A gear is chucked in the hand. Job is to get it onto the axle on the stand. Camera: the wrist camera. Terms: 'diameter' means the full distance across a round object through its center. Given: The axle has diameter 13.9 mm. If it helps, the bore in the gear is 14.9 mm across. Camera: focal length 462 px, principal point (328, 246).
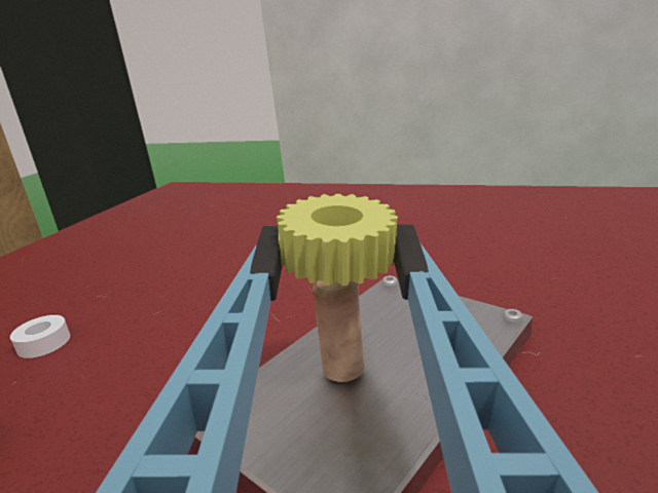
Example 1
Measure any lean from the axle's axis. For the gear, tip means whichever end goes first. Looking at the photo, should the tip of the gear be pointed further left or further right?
It should be pointed further right.
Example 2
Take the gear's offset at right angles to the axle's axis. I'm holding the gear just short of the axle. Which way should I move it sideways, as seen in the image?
Left.
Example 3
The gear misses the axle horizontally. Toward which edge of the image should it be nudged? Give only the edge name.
left
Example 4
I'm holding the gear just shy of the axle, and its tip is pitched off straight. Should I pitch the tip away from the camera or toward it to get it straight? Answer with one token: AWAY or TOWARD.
TOWARD
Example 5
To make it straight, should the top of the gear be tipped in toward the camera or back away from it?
It should be tipped 4 degrees back away from the camera.
